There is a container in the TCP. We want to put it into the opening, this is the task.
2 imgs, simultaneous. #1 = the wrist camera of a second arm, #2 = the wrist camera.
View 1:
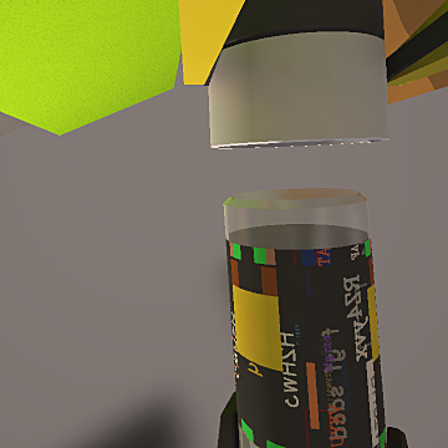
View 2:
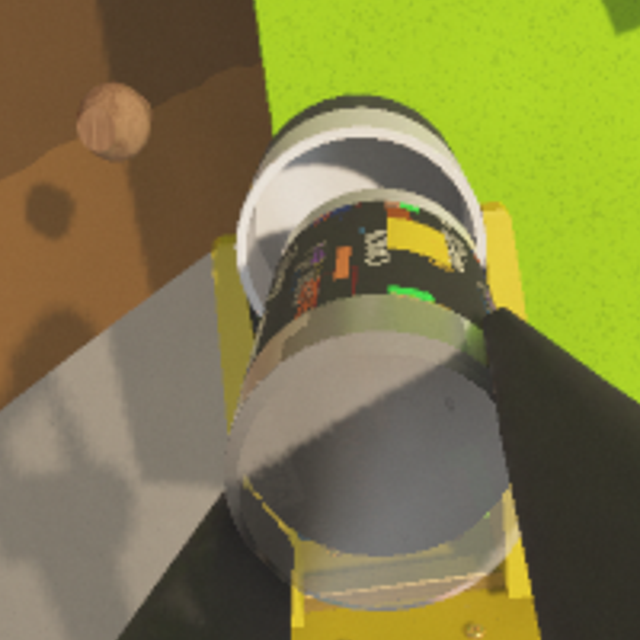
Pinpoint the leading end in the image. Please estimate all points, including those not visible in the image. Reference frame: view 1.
(291, 193)
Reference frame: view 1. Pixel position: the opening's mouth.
(294, 144)
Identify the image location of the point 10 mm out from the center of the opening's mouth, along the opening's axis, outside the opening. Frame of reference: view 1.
(296, 177)
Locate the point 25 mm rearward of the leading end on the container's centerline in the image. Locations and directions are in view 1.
(298, 280)
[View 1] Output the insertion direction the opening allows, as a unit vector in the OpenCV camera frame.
[-0.04, -1.00, 0.03]
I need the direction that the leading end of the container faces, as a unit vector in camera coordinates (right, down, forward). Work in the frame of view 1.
[-0.06, -1.00, 0.03]
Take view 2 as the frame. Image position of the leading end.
(379, 287)
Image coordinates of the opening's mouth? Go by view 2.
(361, 250)
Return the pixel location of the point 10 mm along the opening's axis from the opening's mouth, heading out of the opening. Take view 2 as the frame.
(362, 264)
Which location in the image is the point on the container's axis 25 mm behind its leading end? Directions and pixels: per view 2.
(379, 333)
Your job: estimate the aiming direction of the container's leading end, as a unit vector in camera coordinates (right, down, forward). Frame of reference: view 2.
[-0.01, -0.44, 0.90]
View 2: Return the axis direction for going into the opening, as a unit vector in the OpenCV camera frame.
[-0.03, -0.43, 0.90]
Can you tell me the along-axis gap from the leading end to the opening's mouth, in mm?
14.2
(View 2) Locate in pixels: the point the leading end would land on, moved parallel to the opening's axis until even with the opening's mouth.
(377, 266)
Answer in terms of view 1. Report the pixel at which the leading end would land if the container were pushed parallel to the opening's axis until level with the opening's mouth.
(289, 144)
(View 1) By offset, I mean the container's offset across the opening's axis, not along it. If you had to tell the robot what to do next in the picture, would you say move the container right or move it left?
I'd say move it right.
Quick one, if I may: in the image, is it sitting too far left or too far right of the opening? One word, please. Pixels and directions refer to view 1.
left
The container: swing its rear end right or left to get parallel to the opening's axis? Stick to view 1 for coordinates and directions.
left
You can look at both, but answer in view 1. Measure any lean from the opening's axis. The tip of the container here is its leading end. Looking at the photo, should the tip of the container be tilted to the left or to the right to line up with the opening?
To the right.
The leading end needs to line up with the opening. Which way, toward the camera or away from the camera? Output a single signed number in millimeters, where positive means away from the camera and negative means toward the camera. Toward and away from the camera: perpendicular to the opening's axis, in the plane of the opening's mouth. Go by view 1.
+4.4
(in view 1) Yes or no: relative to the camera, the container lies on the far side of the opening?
No
